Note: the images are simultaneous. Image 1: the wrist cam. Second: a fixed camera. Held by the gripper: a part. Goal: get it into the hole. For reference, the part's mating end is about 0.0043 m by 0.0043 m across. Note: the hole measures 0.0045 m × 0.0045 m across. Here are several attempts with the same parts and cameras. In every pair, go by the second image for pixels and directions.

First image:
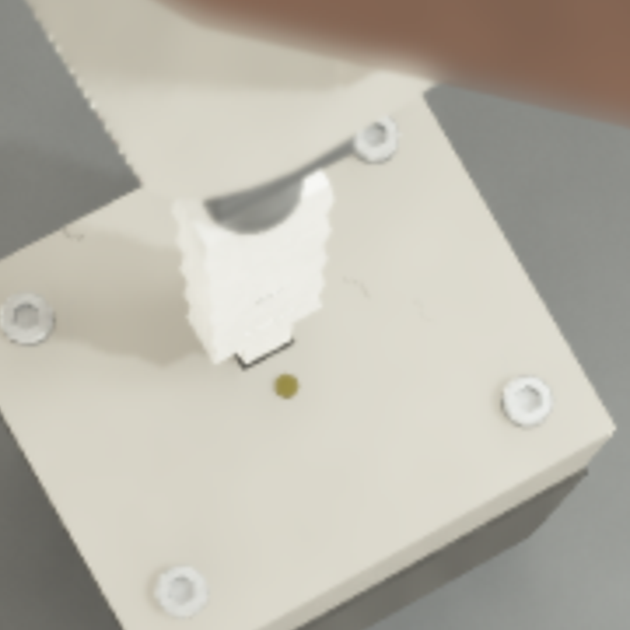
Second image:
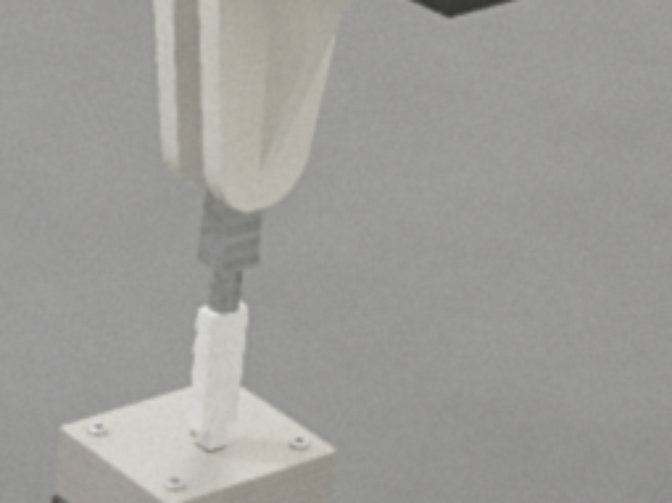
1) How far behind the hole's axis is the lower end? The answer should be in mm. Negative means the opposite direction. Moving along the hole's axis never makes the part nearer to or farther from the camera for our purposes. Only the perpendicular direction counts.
0.0
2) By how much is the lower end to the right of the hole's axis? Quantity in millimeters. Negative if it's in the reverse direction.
0.0
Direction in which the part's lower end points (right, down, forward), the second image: [-0.09, 0.88, 0.47]

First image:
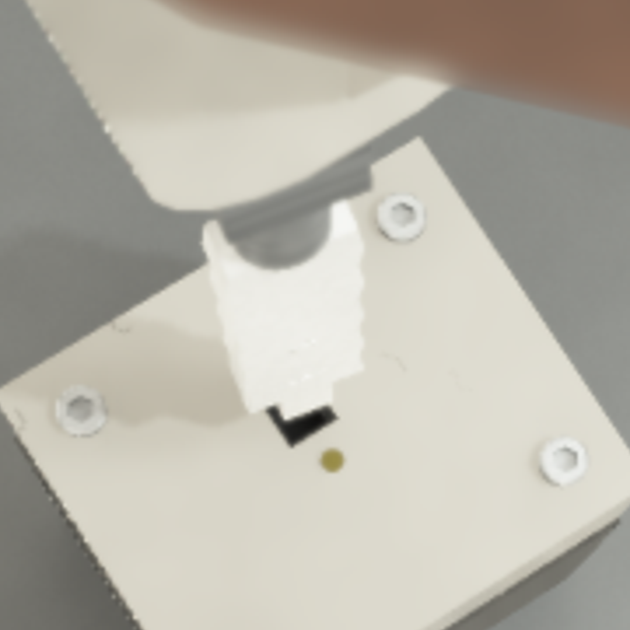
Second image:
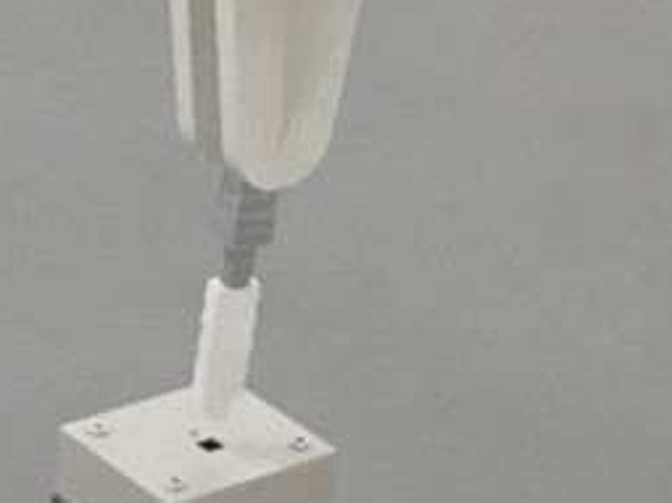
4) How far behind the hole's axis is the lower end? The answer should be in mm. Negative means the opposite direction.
0.1
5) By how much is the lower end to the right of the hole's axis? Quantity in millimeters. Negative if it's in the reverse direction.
0.1
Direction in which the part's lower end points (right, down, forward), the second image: [-0.14, 0.85, 0.51]

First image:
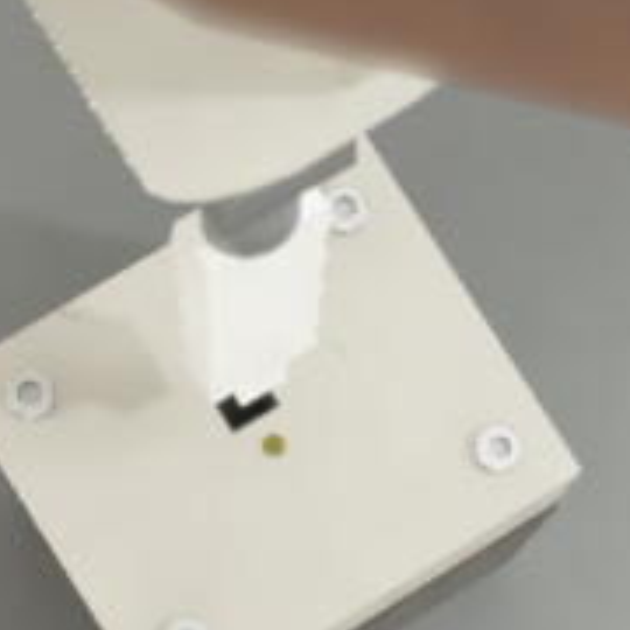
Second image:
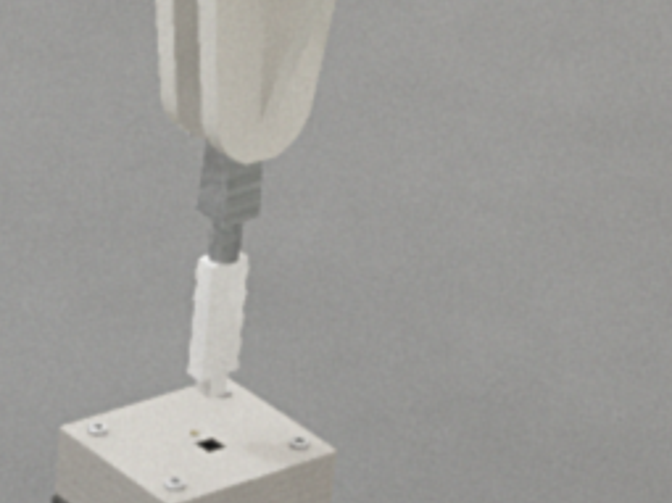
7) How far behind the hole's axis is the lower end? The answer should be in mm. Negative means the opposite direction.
0.8
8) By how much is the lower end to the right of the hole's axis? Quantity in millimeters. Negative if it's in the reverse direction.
-0.9
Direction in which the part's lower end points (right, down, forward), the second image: [-0.09, 0.85, 0.52]

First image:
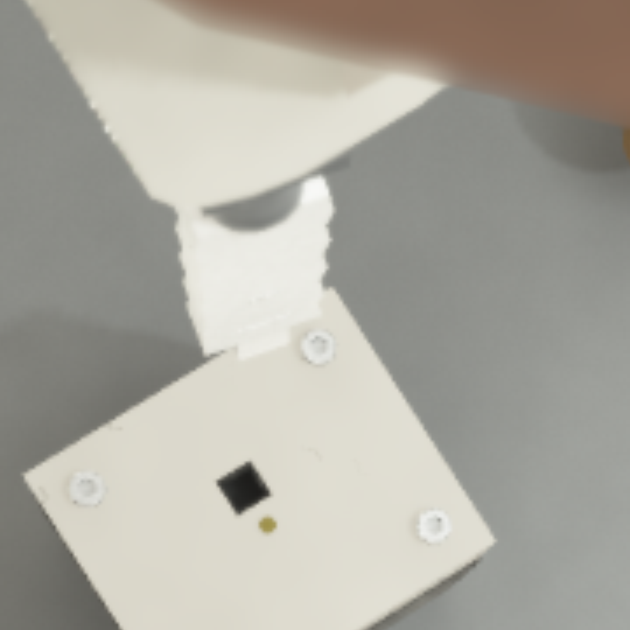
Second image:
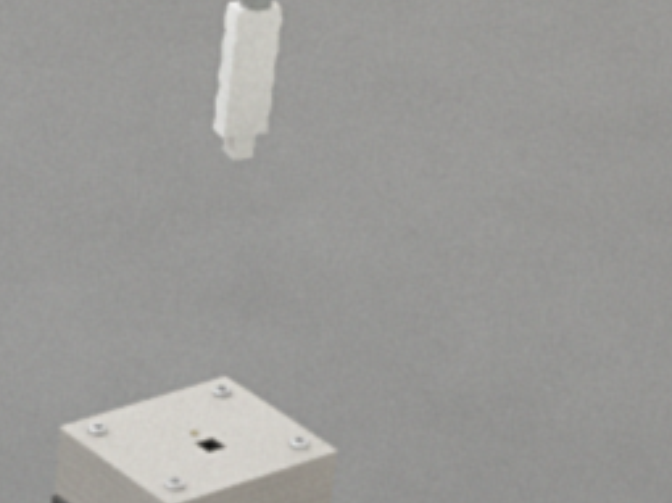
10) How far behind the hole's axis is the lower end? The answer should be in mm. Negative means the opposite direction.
-2.1
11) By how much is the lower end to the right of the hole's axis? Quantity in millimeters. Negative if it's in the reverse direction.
-0.1
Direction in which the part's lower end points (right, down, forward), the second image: [-0.11, 0.86, 0.49]

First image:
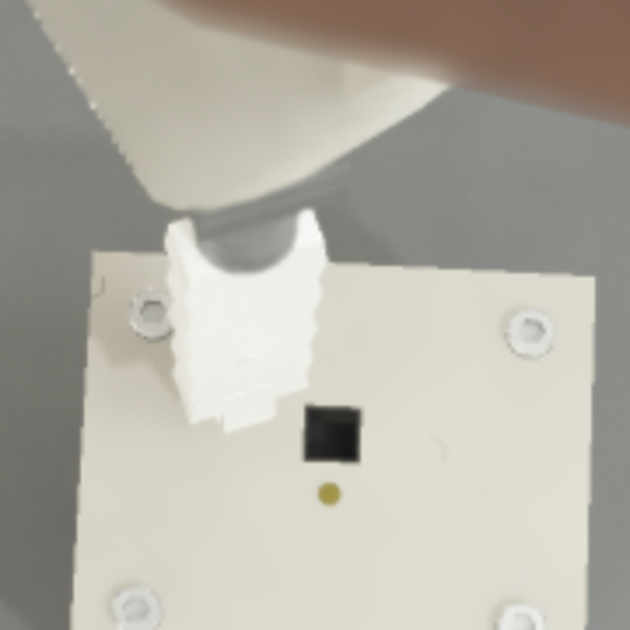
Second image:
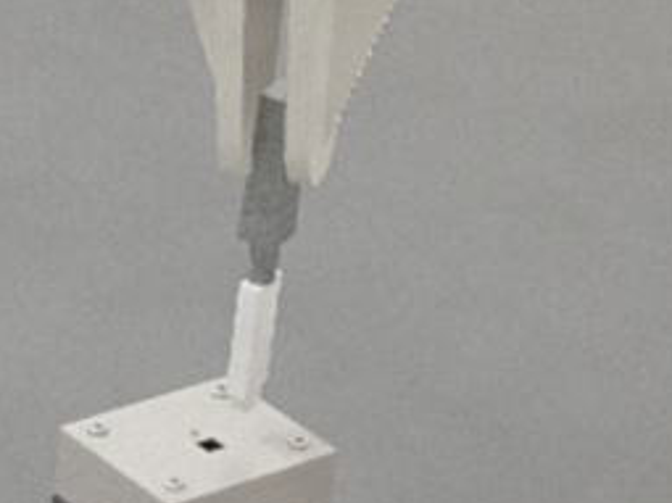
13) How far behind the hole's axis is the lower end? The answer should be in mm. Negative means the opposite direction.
4.5
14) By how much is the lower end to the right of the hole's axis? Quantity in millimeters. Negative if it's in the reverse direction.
6.0
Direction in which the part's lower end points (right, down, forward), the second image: [-0.11, 0.81, 0.57]

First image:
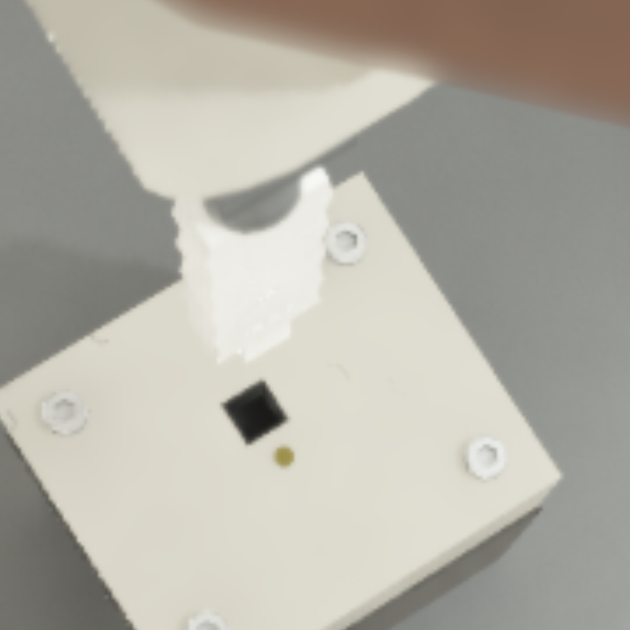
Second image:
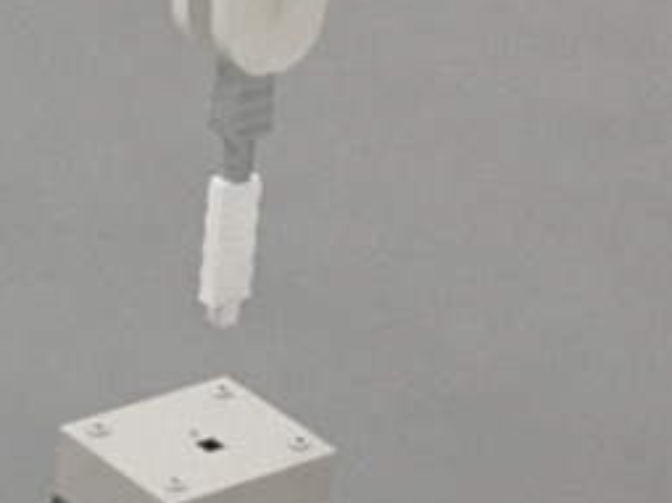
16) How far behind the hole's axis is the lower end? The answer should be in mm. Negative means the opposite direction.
0.0
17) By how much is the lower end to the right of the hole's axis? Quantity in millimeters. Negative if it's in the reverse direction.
0.0
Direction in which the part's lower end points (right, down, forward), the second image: [-0.09, 0.88, 0.47]
